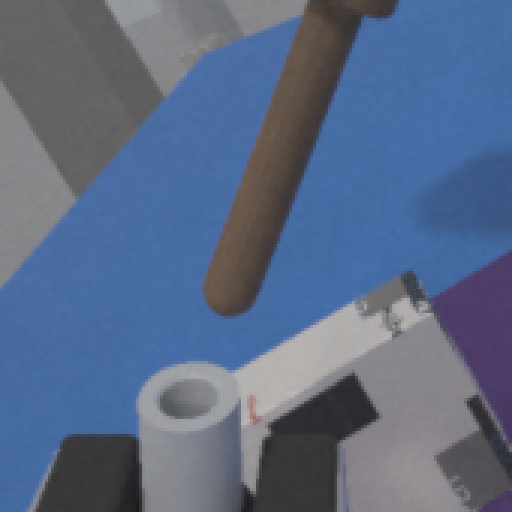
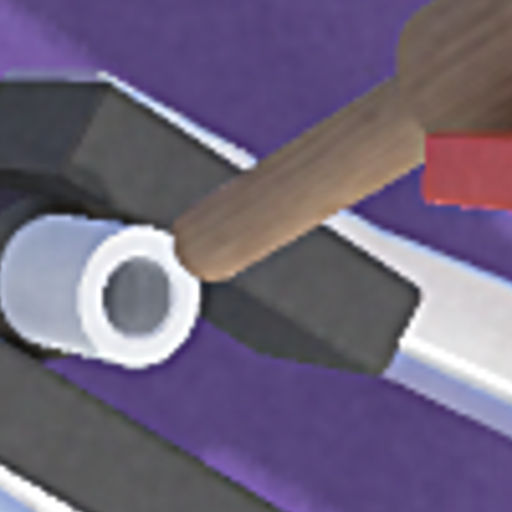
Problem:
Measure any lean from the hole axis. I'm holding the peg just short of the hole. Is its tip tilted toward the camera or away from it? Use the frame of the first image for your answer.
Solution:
Toward the camera.

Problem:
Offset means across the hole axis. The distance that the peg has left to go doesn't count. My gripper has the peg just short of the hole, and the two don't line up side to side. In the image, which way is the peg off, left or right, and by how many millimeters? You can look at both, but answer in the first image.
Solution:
Right, 3.5 mm

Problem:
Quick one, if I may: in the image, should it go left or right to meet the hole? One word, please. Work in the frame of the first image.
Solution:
left

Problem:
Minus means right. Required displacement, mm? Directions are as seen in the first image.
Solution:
3.5 mm

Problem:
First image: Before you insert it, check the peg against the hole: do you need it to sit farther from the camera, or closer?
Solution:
Closer

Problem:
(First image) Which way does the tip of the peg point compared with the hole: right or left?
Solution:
Left

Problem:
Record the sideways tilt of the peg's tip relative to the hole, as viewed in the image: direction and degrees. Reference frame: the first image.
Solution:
Left, 21°

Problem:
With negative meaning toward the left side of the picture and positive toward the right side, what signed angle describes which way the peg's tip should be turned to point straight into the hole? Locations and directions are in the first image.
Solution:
+21°
